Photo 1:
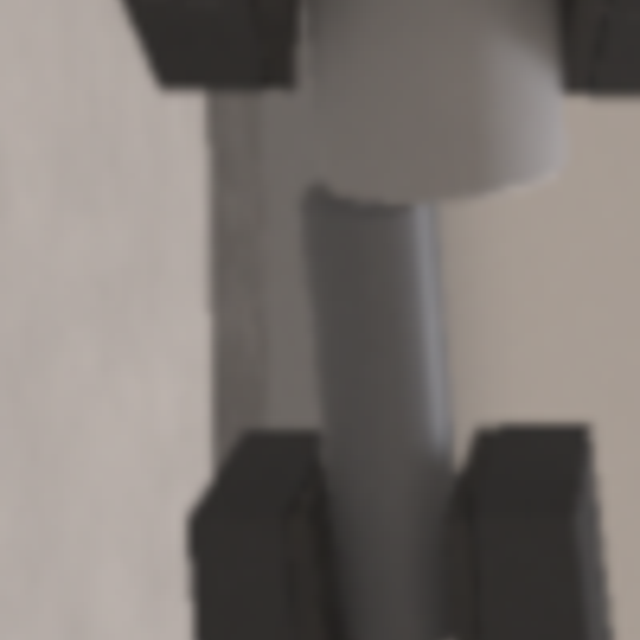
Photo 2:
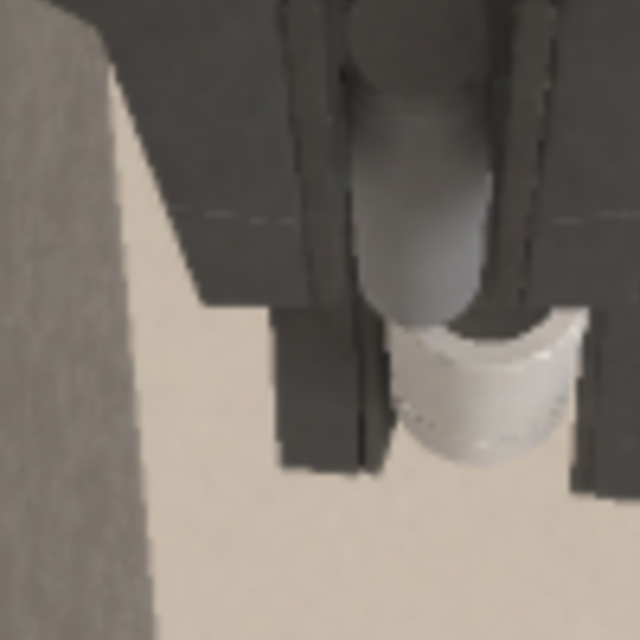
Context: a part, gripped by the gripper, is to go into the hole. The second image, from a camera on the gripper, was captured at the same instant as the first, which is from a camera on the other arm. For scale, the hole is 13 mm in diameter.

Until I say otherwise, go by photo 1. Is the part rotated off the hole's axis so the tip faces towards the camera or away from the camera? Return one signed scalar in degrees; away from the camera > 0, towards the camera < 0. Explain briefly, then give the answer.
Tip at (365, 187)
30 mm back along its center line: (397, 544)
If it were straight, that would be at (397, 551)
The difference has a component of 6.8 px away from the camera
At about 5.02 px/mm, that's 6.8 / 5.02 = 1.4 mm
Its back end leans asin(1.4 / 30) = 3° that way, so its tip points towards the camera
Answer: -3

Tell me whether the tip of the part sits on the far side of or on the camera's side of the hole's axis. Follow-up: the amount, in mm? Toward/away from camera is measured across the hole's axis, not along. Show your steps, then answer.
Photo 1: tip at (365, 187), hole at (444, 174)
Photo 2: tip at (419, 272), hole at (489, 271)
Let g be the gap along the axis, d the offset away from photo 1's camera, and s the offset to the right in photo 1
s ≈ -5.9 mm
In photo 1 it looks 0.5 mm out along the axis: 0.97 g - 0.22 d = 0.5
In photo 2 it looks -0.6 mm out along the axis: 0.43 g - 0.9 d - 0.07 s = -0.6
Solving: g = 0.9 mm, d = 1.5 mm
Answer: Far side, 1.5 mm

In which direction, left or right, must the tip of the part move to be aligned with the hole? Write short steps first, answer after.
Tip at (365, 187), hole at (444, 174)
Gap along the axis ≈ 0.8 mm
Pushed straight in, it lands at (364, 176)
Its miss has a component of 79.5 px left
Scale that way ≈ 13.5 px/mm
Offset = 79.5 / 13.5 = 5.9 mm
Answer: Right
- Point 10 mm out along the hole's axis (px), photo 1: (453, 305)
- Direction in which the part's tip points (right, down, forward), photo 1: [-0.08, -0.88, -0.46]
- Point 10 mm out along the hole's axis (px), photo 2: (494, 215)
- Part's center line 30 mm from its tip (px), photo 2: (417, 95)
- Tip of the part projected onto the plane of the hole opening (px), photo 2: (419, 277)
